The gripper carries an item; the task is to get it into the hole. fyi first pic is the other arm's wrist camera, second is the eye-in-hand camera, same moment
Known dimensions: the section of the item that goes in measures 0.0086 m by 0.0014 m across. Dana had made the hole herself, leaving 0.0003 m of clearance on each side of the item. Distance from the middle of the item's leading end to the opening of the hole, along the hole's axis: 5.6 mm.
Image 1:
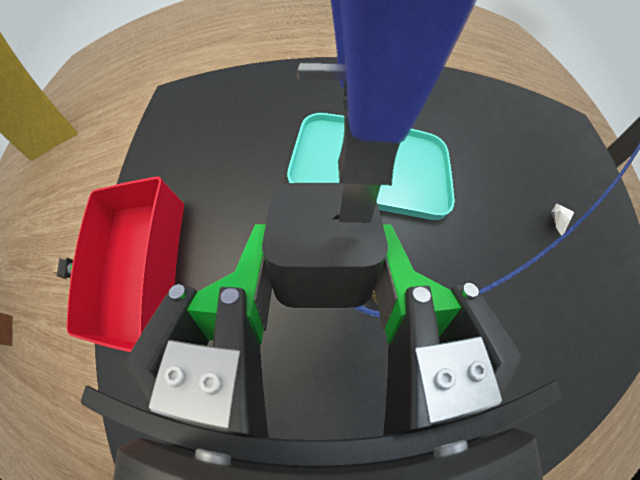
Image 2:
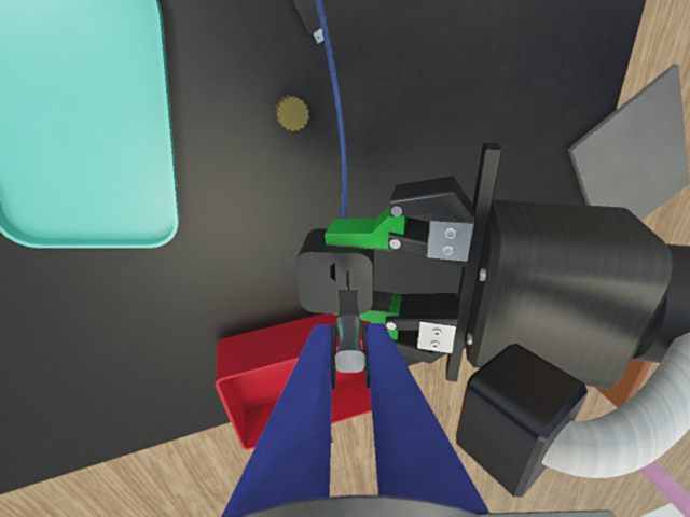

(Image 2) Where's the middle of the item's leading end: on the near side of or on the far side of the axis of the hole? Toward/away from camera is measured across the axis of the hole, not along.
near side
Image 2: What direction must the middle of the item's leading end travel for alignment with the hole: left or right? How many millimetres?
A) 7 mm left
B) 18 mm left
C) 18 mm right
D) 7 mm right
A
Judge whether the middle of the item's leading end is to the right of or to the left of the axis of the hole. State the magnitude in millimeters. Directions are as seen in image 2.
7 mm right
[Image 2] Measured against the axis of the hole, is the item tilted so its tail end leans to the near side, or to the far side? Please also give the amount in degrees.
2° to the near side
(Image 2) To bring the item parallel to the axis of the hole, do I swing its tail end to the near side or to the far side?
far side
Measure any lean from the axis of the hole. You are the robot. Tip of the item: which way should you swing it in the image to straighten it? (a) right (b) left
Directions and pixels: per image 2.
a
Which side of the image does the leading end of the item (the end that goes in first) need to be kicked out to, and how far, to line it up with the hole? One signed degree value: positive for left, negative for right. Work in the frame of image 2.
-6°
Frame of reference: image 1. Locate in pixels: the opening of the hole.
[347, 216]
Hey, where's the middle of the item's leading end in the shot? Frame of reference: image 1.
[354, 220]
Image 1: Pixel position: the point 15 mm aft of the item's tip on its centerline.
[363, 178]
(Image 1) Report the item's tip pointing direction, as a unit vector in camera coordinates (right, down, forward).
[-0.01, 0.59, 0.81]
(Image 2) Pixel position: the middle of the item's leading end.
[347, 278]
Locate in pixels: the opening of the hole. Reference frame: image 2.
[332, 272]
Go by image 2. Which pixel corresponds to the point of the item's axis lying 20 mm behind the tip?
[348, 306]
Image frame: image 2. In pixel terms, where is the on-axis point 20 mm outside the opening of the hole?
[326, 298]
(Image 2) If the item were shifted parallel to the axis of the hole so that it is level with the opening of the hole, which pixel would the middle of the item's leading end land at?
[348, 271]
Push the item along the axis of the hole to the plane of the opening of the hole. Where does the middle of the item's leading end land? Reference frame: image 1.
[352, 234]
